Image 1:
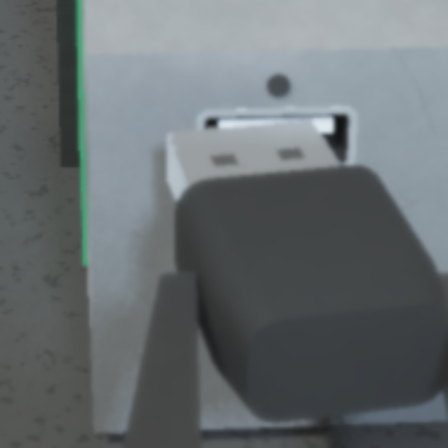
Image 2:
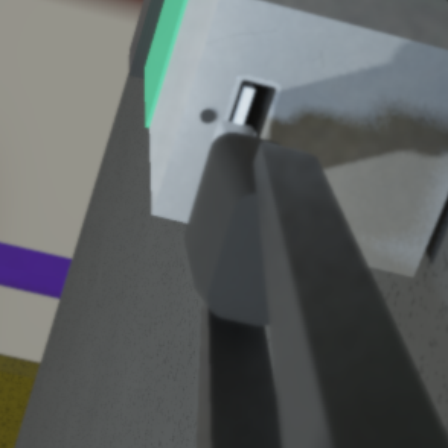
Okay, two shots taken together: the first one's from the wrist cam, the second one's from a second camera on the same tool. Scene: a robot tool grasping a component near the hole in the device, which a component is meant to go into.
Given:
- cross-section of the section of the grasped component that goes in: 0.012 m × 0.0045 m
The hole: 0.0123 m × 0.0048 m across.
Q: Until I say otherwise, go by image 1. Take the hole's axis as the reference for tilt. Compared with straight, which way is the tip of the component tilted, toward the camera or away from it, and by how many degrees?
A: Toward the camera, 2.3°

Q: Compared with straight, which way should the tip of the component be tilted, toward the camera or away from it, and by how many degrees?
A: Away from the camera, 2.3°

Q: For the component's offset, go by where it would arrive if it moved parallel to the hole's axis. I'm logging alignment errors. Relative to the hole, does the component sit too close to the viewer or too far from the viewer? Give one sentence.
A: It sits too close to the viewer.

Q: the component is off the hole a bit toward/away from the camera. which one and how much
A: toward, 3.2 mm

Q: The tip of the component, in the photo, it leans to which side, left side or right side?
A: left

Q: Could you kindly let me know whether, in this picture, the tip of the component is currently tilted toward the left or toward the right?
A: The tip is tilted toward the left.

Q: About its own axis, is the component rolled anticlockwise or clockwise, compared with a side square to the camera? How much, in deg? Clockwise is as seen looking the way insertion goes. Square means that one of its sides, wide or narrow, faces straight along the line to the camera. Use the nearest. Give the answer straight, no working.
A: 25.0° clockwise
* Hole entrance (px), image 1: (276, 140)
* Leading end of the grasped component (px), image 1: (239, 149)
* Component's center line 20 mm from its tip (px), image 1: (305, 277)
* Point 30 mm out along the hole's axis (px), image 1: (325, 334)
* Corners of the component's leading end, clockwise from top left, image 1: (166, 131), (312, 118), (310, 167), (166, 181)
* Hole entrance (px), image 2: (245, 125)
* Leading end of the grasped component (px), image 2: (222, 166)
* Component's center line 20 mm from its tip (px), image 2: (244, 222)
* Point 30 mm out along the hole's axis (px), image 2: (270, 236)
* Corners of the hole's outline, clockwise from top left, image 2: (242, 78), (277, 87), (249, 170), (214, 161)
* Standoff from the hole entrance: 6.4 mm
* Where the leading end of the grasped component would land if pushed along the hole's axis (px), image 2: (219, 146)
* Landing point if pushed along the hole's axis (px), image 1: (232, 115)
